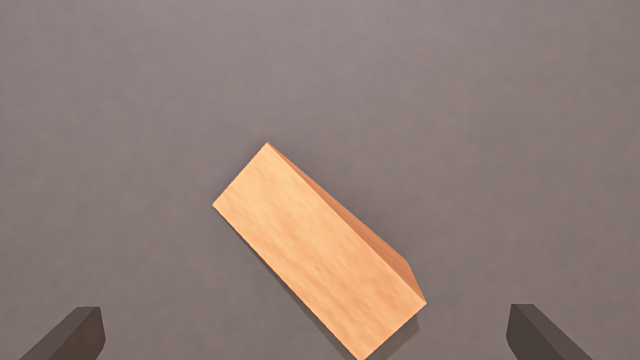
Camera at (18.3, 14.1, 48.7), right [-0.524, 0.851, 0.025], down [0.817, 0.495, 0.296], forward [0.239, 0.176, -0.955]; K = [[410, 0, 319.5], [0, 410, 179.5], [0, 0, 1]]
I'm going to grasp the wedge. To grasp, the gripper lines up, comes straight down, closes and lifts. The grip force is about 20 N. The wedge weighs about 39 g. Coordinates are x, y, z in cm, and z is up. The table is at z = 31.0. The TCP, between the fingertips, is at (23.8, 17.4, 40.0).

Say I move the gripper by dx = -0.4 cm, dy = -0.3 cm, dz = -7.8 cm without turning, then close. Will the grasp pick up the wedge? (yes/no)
no
